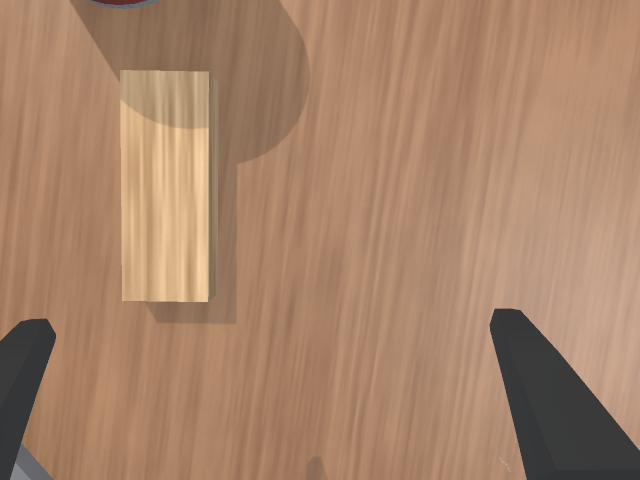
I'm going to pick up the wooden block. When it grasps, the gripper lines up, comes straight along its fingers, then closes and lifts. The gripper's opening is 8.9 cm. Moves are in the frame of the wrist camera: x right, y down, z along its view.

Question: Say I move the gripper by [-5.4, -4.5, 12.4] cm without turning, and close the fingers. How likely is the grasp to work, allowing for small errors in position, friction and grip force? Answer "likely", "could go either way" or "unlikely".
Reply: likely
